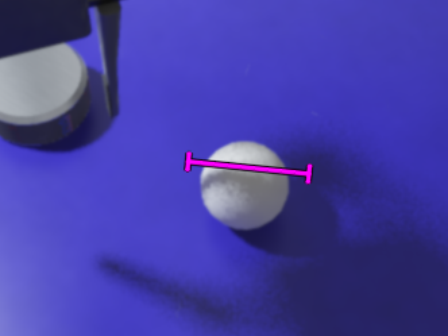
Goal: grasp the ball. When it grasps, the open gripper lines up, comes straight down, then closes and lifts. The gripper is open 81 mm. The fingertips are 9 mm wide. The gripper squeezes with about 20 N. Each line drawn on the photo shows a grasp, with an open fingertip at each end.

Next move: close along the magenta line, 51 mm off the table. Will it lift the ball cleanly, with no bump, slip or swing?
No.
